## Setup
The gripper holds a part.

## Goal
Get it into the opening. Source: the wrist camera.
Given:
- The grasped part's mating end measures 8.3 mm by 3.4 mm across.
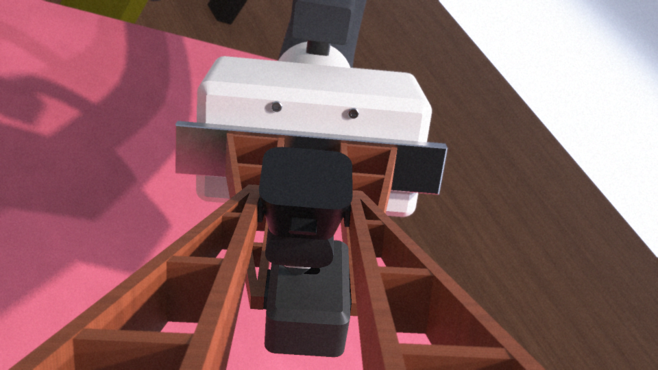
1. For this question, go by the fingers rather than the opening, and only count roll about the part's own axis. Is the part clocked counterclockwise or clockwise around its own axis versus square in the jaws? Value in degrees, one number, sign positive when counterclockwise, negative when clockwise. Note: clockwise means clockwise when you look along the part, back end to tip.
0

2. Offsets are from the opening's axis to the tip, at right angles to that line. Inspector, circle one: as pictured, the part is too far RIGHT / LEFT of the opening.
Left

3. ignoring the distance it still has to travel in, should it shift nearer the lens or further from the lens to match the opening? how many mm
further from the lens, 2 mm
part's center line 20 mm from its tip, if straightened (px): (301, 218)
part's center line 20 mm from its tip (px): (301, 225)
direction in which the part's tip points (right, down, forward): [-0.10, 0.69, 0.71]
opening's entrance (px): (305, 269)
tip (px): (296, 272)
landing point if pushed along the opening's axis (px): (296, 274)

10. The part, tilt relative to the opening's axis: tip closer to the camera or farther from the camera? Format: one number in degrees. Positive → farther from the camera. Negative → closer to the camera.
8

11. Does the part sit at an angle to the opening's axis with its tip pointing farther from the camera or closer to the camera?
farther
